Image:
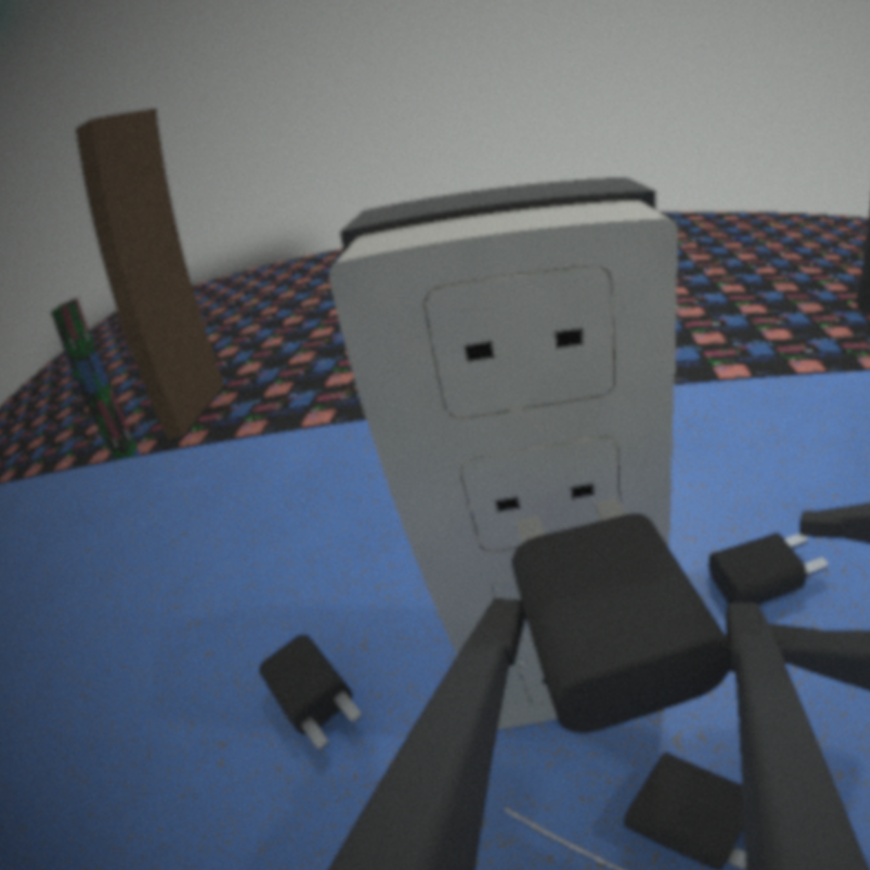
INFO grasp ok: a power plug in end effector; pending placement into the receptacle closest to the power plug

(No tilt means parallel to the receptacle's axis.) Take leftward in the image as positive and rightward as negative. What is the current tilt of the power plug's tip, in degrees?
5°
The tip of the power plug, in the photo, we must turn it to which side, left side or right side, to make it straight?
right
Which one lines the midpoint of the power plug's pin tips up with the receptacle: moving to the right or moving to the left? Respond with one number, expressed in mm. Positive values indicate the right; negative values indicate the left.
-5
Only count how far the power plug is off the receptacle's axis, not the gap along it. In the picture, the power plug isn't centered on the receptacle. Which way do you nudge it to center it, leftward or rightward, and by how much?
Leftward, 5 mm
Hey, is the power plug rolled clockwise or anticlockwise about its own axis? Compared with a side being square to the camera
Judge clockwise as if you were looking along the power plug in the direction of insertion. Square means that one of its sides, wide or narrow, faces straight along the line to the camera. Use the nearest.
clockwise
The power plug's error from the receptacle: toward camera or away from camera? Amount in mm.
Toward camera, 2 mm.
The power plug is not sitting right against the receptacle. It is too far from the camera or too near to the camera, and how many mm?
Too near to the camera, by 2 mm.
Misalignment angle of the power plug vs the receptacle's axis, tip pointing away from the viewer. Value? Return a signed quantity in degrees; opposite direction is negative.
4
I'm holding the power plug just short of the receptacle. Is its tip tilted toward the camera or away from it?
Away from the camera.
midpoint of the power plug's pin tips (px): [567, 513]
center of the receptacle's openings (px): [545, 497]
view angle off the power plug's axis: 38°
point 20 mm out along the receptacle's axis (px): [555, 545]
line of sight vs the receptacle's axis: 39°
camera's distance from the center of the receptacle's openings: 16.0 cm
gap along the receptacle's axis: 11 mm
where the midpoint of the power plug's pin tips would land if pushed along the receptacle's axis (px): [560, 488]
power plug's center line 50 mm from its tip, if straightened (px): [610, 666]
